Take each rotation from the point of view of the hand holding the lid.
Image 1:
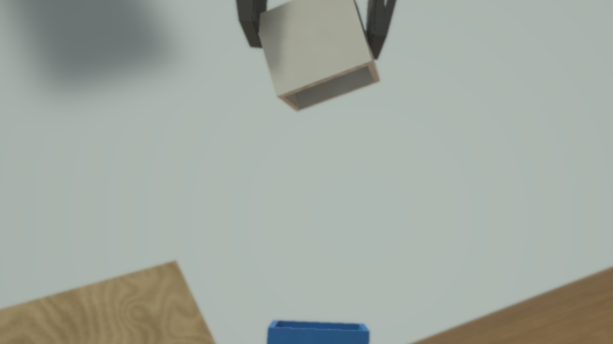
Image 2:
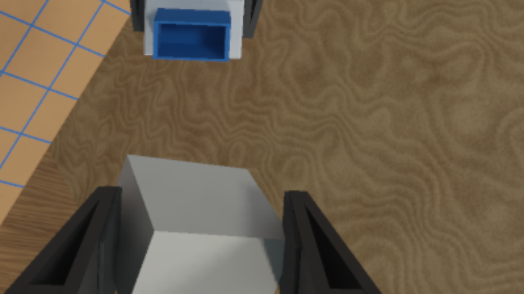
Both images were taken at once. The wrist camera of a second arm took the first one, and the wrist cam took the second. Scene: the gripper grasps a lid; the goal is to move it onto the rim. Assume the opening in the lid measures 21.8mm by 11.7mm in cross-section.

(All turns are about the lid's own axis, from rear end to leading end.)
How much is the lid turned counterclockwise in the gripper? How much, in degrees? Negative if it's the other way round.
-17.5
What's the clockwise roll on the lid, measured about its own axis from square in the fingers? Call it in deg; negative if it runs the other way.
17.5
